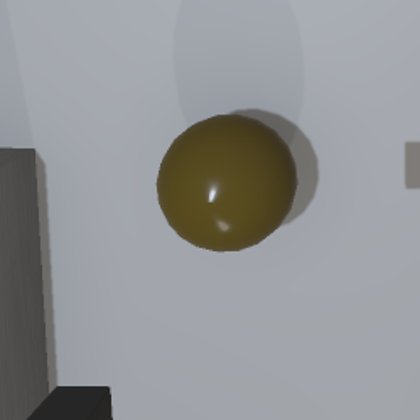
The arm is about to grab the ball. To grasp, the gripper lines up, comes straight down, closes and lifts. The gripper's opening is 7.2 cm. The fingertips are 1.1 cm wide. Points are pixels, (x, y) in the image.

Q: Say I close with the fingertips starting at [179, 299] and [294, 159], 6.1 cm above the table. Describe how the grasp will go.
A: The fingers miss it, and close on air.
